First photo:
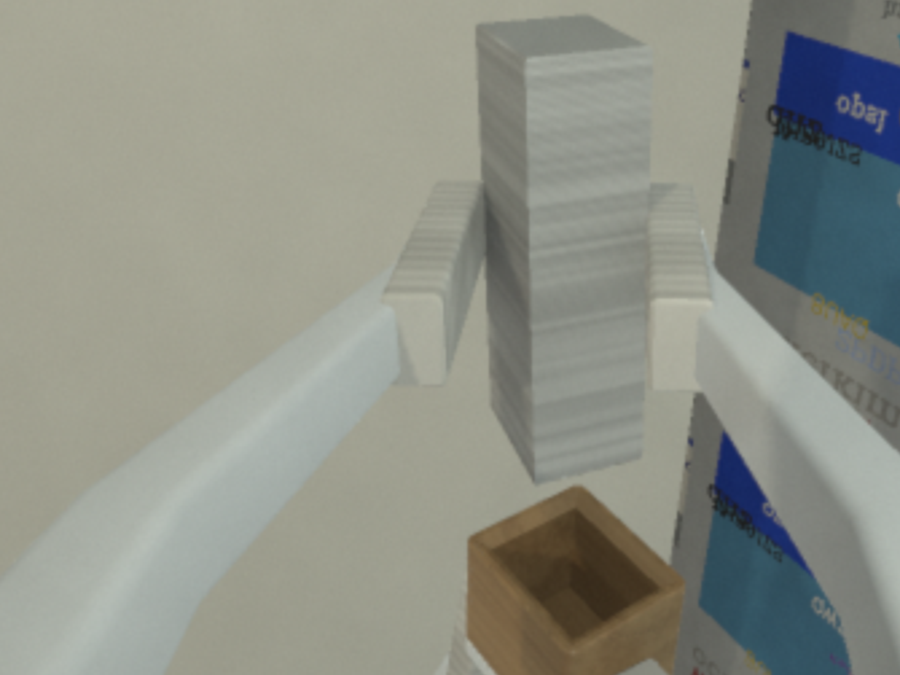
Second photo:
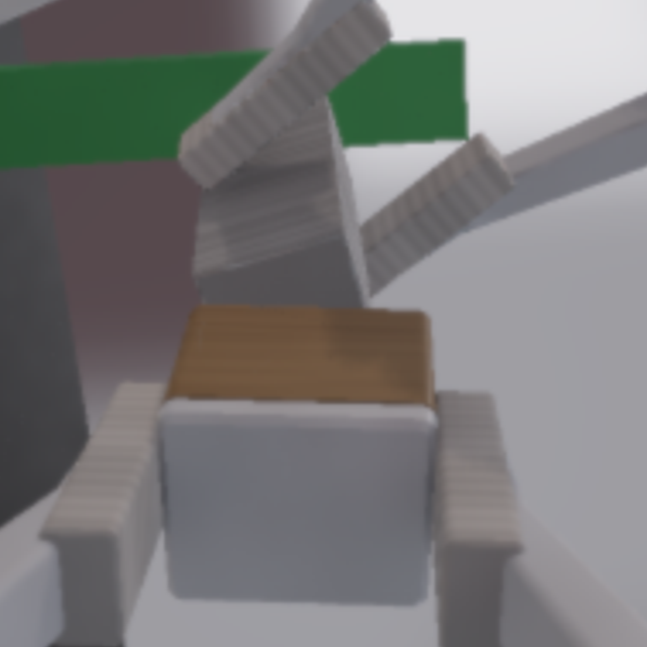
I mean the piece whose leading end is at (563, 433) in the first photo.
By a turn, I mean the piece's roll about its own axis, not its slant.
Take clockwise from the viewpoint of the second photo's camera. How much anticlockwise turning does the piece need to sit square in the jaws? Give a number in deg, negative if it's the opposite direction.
24

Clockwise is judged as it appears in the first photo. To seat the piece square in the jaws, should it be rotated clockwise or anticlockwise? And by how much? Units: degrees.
clockwise, 24°

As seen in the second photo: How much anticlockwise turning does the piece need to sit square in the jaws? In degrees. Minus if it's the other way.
24
